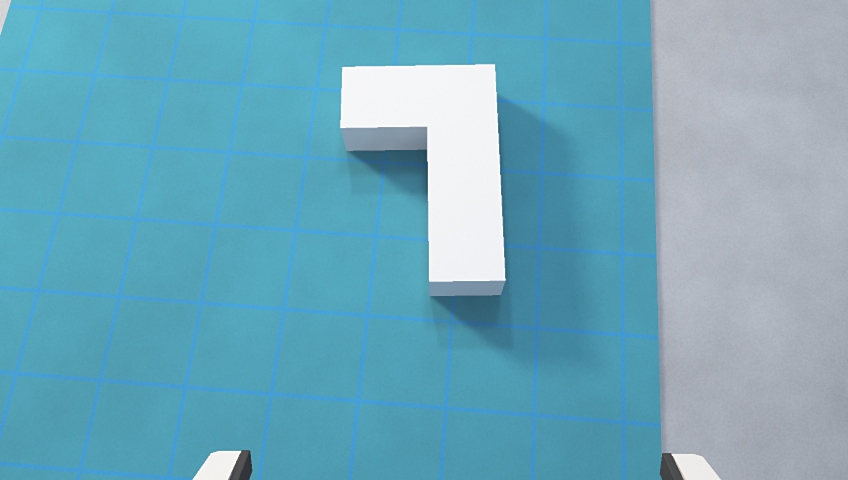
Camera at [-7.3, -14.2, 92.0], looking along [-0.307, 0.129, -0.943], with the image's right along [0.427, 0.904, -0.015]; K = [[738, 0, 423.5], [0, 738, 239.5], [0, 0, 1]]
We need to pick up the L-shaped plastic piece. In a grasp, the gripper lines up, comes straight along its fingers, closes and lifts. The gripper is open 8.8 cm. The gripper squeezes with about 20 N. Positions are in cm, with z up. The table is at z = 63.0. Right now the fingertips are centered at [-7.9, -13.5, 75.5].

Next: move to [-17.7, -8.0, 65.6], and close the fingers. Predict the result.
The fingers miss it, and close on air.
